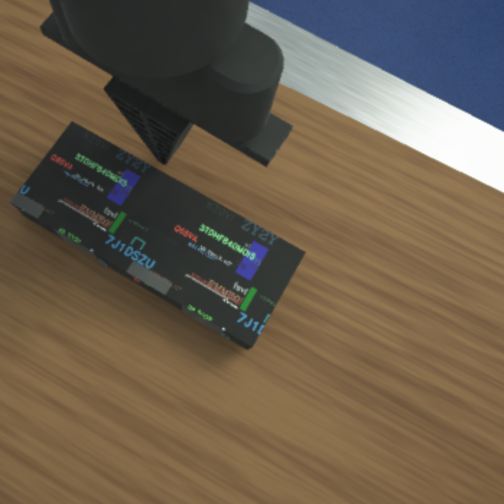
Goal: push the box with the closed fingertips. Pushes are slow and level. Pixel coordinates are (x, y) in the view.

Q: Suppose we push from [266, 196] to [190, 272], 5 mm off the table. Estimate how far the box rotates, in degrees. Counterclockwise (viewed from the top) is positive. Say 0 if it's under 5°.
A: -28
